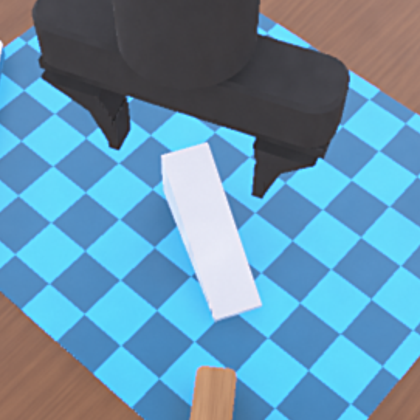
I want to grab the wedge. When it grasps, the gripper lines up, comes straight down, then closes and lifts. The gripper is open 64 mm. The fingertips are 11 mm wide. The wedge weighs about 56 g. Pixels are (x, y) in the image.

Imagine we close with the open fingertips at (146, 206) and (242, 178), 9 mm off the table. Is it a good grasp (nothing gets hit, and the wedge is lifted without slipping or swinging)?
Yes.
